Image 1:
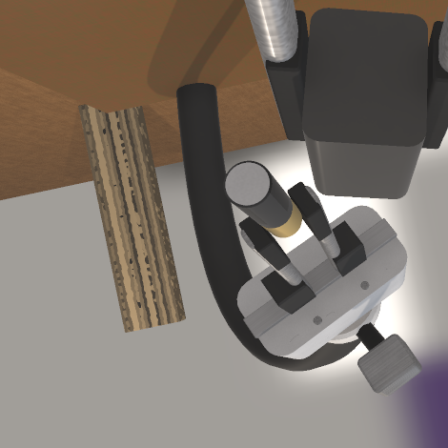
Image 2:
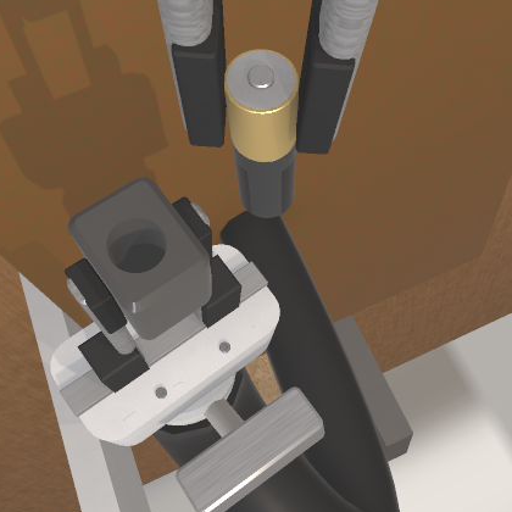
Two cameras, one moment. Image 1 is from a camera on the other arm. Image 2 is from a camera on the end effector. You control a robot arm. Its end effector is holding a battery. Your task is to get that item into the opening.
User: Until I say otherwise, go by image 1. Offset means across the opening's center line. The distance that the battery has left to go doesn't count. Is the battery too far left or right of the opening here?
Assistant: left
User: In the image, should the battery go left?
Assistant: No
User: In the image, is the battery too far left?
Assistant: Yes
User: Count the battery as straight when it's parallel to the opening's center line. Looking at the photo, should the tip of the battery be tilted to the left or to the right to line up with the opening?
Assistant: To the right.
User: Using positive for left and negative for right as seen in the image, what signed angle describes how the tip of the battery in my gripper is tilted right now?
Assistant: 5°
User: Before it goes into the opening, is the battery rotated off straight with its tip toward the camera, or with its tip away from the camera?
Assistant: It's rotated with its tip toward the camera.
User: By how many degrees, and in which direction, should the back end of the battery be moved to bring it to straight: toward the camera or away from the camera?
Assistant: 2°, toward the camera
